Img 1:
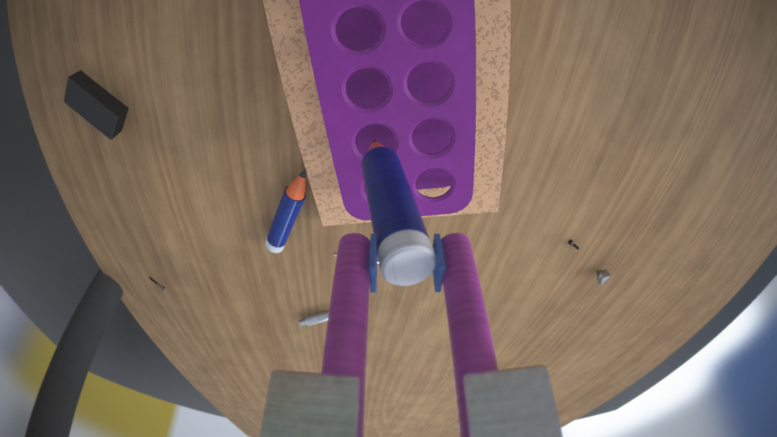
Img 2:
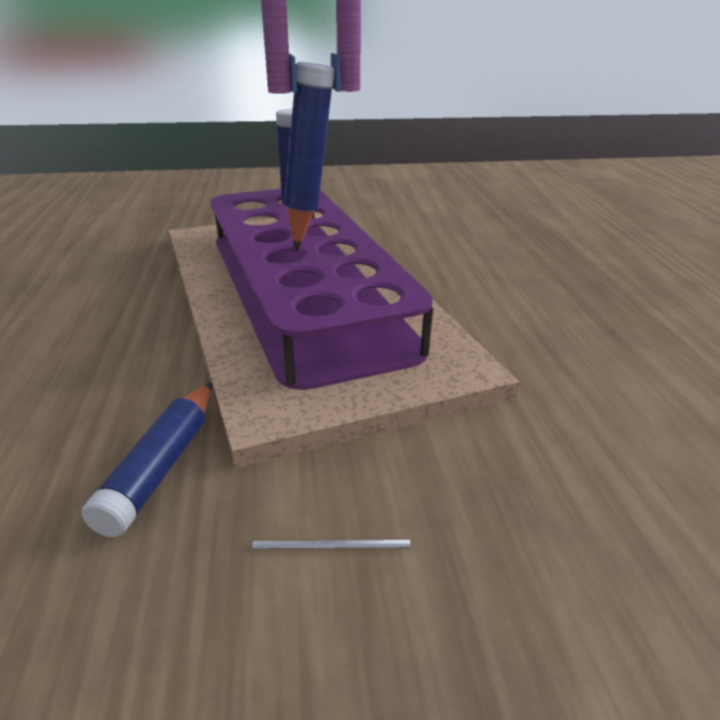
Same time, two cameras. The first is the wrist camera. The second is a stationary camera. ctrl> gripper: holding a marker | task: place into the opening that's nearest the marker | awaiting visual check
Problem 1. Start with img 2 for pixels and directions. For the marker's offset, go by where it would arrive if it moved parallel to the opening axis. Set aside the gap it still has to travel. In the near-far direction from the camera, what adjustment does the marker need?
Move it nearer the camera.
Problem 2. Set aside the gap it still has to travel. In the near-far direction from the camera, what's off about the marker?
It's too far from the camera.
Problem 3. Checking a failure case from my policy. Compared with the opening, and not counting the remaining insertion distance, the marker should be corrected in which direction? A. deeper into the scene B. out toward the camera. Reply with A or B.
B
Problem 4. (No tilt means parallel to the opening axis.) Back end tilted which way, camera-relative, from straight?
Away from the camera.
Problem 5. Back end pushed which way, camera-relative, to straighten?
Toward the camera.
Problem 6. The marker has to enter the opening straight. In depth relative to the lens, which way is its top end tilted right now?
Away from the lens
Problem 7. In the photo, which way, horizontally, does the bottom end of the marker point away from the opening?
Left
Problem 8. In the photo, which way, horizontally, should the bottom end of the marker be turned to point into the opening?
Right
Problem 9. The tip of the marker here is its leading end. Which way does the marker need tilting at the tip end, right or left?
Right
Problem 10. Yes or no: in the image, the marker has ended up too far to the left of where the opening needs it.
Yes
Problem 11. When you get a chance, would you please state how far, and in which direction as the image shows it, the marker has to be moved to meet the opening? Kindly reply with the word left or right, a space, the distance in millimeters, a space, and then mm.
right 1.0 mm
